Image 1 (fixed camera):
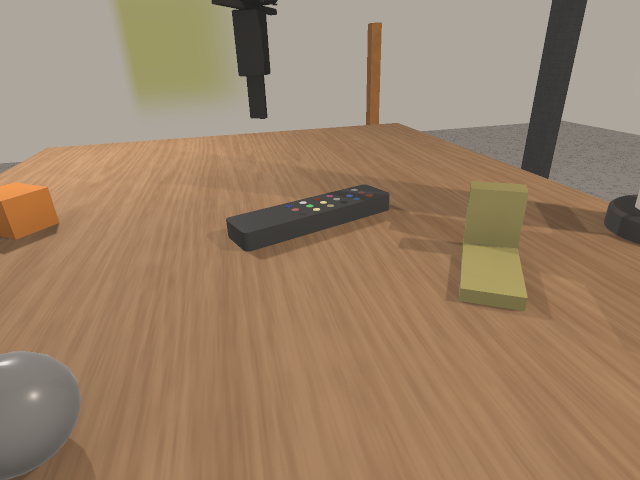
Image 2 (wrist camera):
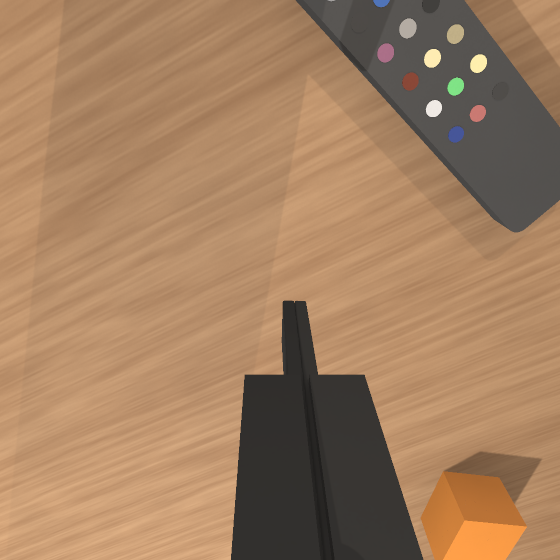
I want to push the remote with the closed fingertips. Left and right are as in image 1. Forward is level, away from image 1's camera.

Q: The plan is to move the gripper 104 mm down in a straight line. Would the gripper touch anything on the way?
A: Yes
